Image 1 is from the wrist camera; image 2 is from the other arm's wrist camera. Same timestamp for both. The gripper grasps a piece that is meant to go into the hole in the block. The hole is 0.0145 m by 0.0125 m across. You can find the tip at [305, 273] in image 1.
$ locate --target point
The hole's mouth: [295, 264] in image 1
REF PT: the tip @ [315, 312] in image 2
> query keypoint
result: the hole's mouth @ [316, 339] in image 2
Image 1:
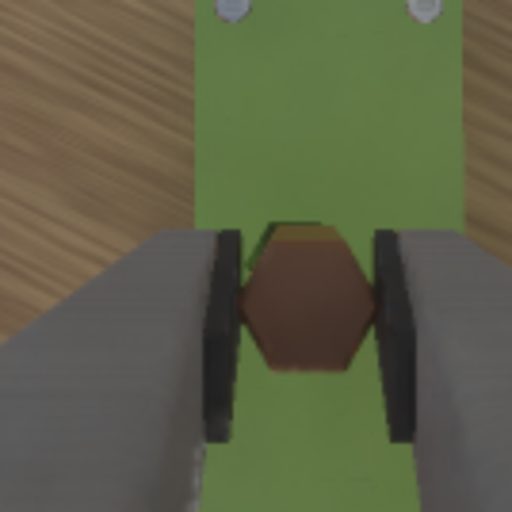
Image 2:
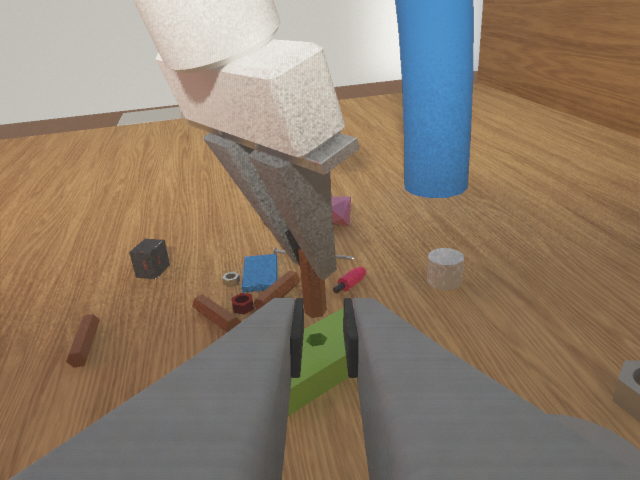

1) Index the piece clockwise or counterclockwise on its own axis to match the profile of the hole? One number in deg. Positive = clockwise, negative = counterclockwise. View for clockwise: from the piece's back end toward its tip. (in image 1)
0
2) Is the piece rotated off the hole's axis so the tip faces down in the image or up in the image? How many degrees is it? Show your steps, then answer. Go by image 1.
Tip at [305, 273]
30 mm back along its center line: [307, 292]
If it were straight, that would be at [307, 292]
The difference has a component of 0.0 px down in the image
At about 9.54 px/mm, that's 0.0 / 9.54 = 0.0 mm
Its back end leans asin(0.0 / 30) = 0° that way
Final answer: 0 degrees
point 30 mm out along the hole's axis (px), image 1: [294, 279]
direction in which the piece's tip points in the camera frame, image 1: [0.00, 0.08, 1.00]
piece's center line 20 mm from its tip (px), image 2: [313, 285]
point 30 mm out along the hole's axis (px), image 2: [313, 301]
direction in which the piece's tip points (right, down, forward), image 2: [0.07, 0.89, 0.46]
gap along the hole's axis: 22.1 mm
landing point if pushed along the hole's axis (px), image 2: [318, 340]
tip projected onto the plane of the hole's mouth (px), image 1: [304, 263]
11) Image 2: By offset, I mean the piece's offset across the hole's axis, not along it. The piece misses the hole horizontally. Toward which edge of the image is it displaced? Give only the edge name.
right
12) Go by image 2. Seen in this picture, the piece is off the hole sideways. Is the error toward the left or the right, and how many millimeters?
Toward the right, 1.0 mm
